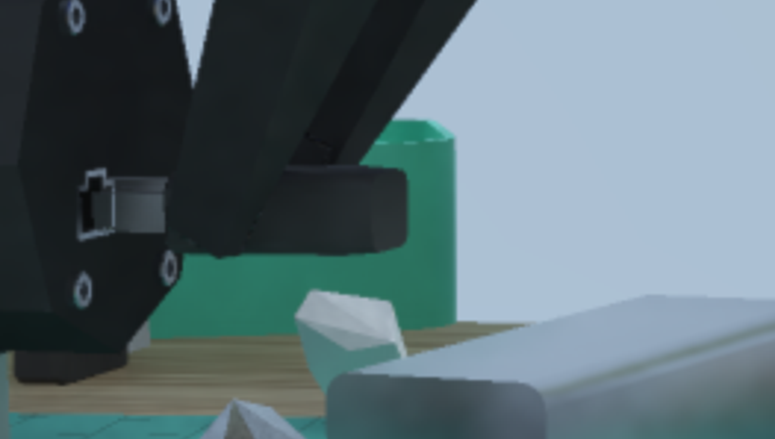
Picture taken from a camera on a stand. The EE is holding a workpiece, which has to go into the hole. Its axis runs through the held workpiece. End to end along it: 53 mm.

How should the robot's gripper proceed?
It's lined up and straight, so push it straight in.
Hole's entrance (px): [96, 209]
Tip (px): [106, 209]
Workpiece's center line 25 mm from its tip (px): [238, 210]
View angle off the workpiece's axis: 64°
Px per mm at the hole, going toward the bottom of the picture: 5.7
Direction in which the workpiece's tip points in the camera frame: [-0.86, -0.06, 0.51]
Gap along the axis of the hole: 0.20 cm
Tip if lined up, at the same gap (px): [106, 209]
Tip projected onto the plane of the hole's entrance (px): [96, 209]
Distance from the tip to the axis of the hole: 0.00 cm
